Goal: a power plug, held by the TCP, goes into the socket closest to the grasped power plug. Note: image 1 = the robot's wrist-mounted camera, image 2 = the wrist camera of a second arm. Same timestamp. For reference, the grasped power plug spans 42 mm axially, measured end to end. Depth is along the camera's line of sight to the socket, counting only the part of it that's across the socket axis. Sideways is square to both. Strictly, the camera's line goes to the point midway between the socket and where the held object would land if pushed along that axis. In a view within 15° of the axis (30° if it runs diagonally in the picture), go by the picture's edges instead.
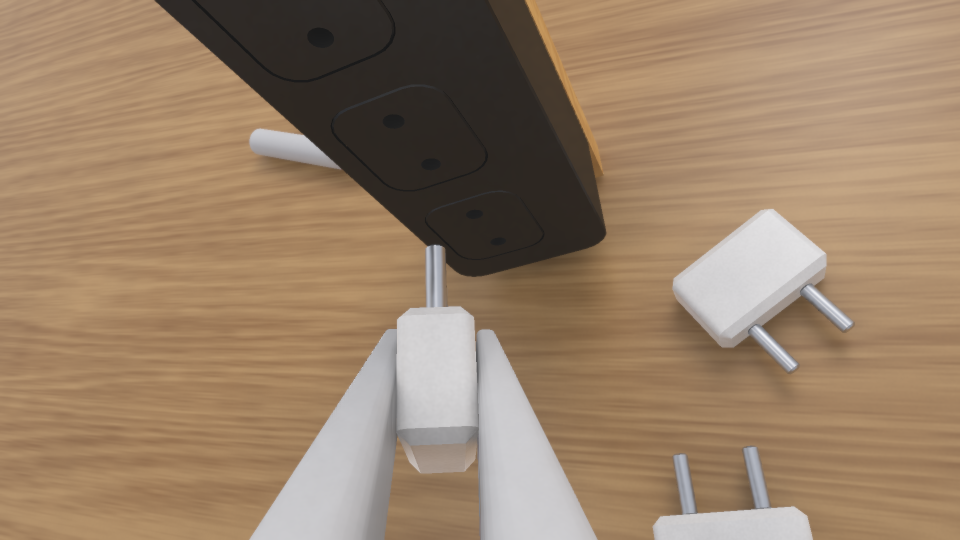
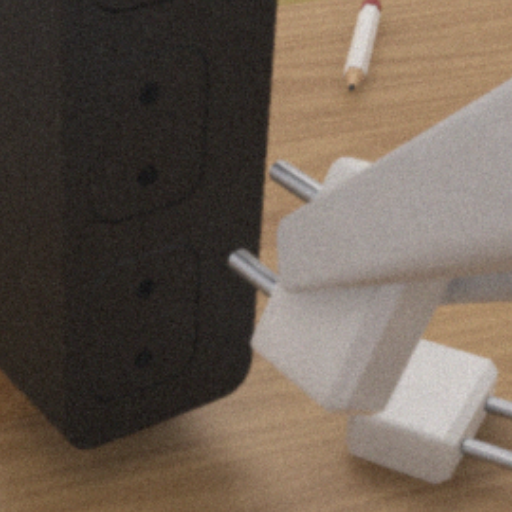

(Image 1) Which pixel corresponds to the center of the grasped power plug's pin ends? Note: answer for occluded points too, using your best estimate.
(436, 267)
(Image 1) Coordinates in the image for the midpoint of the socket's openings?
(413, 144)
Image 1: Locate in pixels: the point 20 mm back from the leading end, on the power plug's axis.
(438, 352)
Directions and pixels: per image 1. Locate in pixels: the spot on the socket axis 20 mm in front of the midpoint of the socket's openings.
(416, 213)
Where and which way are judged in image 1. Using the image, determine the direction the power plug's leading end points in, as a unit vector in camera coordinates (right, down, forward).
[-0.05, -0.90, 0.43]
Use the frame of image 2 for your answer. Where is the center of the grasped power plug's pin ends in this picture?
(256, 214)
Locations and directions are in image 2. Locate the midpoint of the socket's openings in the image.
(148, 135)
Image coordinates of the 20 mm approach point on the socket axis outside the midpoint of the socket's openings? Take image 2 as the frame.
(206, 173)
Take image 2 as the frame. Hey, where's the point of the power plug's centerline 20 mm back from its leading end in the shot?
(323, 262)
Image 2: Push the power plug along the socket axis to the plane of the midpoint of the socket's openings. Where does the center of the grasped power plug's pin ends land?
(157, 149)
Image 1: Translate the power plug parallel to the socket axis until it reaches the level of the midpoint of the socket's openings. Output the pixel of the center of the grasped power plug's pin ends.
(428, 149)
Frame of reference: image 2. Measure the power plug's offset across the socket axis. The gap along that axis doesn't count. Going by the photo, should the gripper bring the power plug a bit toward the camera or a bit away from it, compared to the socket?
A bit toward the camera, 4.2 mm.
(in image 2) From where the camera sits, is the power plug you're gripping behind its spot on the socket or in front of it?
Behind
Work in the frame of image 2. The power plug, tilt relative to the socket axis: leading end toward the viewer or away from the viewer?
away
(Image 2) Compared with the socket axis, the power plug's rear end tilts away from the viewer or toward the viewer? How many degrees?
2° toward
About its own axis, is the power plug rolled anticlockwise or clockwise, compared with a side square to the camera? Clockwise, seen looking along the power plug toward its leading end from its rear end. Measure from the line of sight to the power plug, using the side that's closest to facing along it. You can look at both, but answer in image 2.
anticlockwise
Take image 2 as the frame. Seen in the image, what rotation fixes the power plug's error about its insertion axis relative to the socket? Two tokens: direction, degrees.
anticlockwise 25
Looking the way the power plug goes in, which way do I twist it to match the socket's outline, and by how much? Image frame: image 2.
Counterclockwise, 25°
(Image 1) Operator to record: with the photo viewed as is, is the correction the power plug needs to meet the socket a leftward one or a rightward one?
Leftward
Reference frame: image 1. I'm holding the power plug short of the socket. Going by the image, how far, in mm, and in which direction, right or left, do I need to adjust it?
3.7 mm, left
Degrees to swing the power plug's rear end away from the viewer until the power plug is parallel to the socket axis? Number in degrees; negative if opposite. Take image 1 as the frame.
-1
